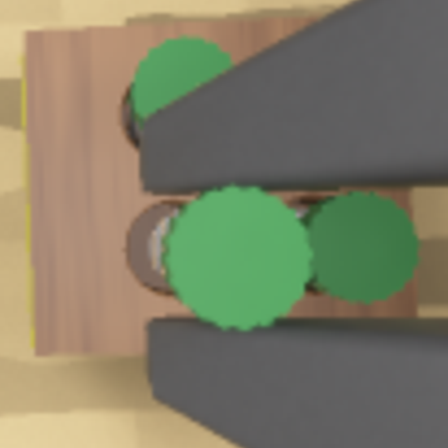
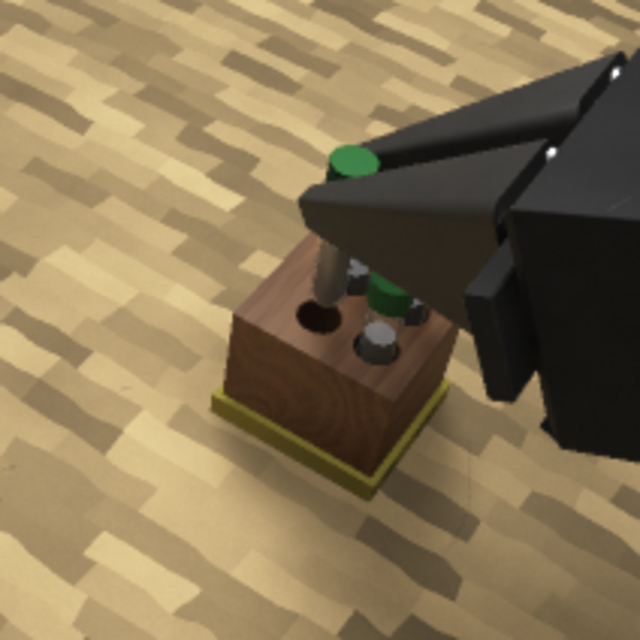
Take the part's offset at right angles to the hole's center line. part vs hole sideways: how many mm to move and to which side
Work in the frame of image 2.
0.8 mm, left
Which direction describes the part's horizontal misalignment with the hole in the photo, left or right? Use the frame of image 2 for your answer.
Right
